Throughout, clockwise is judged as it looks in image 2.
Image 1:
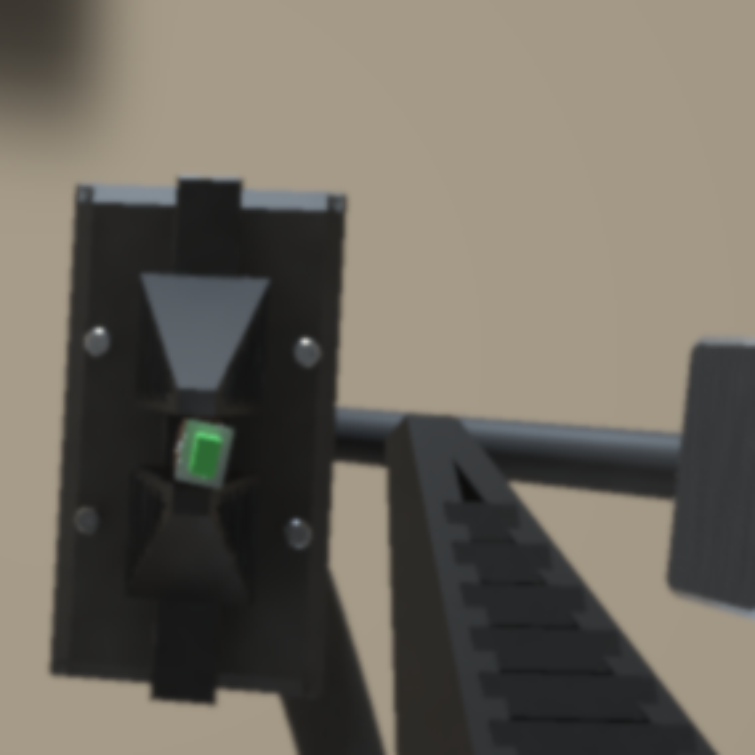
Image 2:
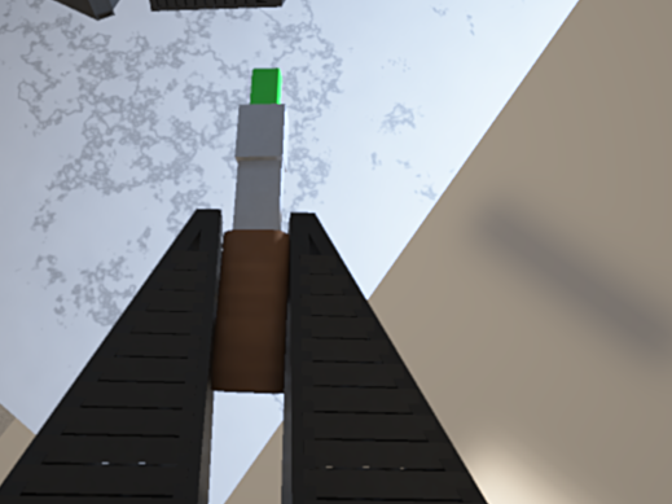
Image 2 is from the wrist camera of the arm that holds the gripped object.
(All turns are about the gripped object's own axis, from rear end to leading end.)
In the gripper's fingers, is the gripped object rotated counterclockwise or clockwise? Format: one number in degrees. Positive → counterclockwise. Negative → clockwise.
9
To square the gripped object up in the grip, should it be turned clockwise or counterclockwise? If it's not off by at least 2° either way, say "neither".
Clockwise
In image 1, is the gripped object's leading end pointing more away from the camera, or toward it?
Toward
